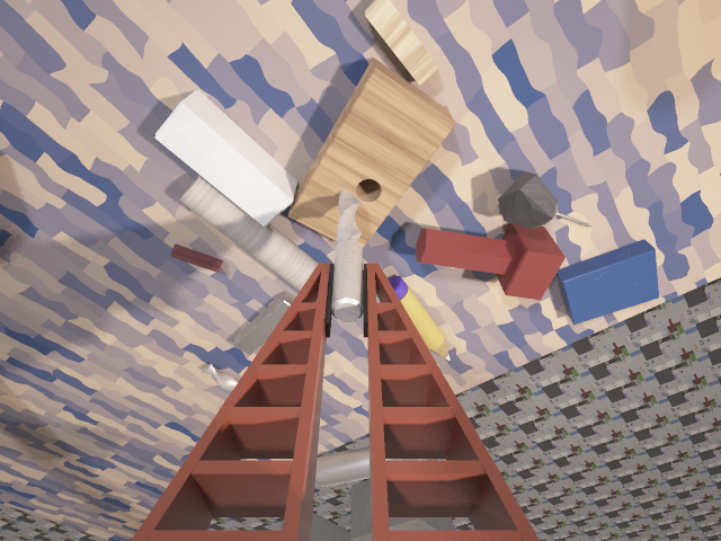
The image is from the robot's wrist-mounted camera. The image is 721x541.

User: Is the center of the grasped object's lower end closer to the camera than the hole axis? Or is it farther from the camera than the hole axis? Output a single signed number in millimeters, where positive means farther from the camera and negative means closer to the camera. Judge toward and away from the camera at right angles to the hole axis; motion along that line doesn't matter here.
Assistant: 3.2

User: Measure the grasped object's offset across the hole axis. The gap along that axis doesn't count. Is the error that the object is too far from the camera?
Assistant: Yes

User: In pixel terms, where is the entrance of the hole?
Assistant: (368, 191)

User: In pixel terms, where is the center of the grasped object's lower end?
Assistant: (350, 197)

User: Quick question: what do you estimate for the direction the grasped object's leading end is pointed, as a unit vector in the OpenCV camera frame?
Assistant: [-0.01, -0.60, 0.80]

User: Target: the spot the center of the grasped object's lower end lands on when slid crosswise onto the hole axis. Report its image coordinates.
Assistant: (368, 191)

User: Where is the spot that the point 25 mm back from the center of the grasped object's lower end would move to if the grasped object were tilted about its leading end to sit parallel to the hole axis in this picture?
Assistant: (349, 221)

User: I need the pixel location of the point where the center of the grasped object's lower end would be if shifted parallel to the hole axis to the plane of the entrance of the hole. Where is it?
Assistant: (350, 196)

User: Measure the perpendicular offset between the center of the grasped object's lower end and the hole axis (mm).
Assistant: 10.3
